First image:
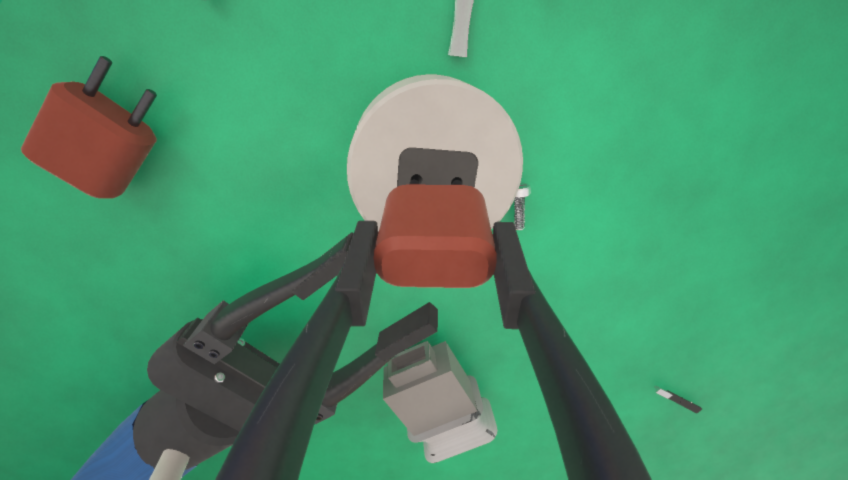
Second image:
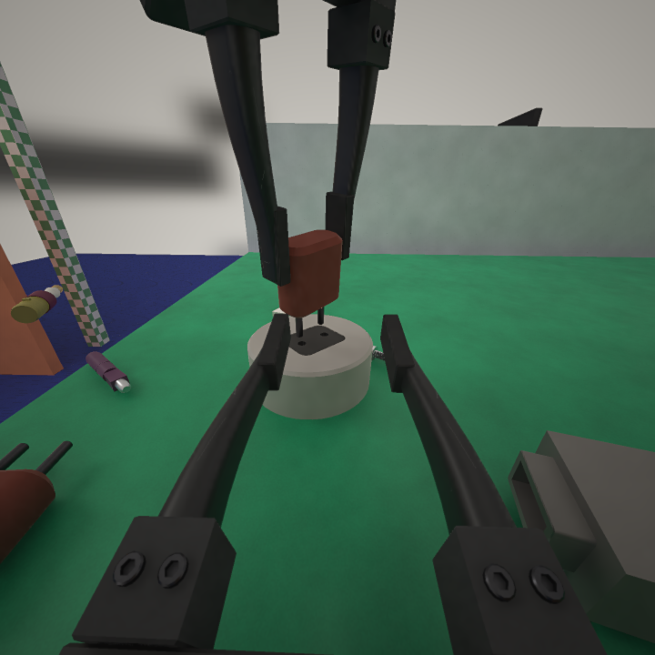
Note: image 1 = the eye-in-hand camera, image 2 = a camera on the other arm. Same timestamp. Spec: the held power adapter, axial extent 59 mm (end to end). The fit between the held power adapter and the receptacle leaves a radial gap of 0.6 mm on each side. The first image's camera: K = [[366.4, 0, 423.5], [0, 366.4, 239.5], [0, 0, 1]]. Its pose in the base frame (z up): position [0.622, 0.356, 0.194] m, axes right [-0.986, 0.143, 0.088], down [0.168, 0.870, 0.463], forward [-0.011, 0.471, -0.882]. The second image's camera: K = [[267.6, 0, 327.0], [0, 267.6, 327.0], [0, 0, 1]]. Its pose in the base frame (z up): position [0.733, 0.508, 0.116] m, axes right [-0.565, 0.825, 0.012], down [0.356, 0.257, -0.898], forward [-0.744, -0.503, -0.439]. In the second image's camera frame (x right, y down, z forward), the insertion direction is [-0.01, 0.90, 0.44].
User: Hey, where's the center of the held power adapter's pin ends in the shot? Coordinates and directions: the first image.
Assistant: (435, 183)
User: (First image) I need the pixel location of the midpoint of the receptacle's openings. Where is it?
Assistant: (436, 181)
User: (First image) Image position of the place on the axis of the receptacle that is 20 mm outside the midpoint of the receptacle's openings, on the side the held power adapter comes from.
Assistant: (442, 196)
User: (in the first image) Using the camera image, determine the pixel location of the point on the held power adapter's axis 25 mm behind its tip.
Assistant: (435, 213)
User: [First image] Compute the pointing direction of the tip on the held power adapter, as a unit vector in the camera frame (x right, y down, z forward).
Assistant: [0.03, -0.58, 0.81]
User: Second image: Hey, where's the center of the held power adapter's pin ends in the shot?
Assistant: (310, 329)
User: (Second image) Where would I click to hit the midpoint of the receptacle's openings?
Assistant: (313, 338)
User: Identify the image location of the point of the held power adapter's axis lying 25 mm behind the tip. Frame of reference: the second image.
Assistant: (310, 295)
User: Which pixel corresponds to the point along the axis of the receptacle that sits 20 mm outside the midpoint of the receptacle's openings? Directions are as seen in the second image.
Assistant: (313, 310)
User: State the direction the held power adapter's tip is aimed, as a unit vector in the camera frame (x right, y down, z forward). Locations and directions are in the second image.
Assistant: [-0.03, 0.80, 0.59]
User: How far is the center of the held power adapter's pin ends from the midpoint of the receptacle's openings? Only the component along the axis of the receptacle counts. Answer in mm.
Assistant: 7.0 mm
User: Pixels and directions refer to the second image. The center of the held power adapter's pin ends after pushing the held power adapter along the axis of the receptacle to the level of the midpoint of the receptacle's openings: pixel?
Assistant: (310, 338)
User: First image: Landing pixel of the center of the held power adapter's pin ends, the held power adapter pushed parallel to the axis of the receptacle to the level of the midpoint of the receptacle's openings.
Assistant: (433, 178)
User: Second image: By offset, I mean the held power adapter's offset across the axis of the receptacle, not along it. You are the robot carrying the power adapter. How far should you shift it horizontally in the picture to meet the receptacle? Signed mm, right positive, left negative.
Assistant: +1.9 mm
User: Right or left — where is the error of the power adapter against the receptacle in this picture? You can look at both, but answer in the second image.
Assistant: Left
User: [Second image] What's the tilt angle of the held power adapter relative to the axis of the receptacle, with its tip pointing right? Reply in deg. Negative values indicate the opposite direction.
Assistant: -1
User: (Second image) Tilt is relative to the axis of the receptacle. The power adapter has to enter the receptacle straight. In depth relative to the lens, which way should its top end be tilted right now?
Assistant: Away from the lens
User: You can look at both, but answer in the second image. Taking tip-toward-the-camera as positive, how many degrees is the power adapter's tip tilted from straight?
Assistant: -10 degrees
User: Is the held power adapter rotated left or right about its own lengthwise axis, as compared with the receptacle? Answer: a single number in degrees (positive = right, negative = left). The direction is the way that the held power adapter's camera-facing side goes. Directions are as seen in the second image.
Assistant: 6
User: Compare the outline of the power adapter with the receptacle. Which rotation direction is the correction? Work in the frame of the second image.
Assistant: Clockwise
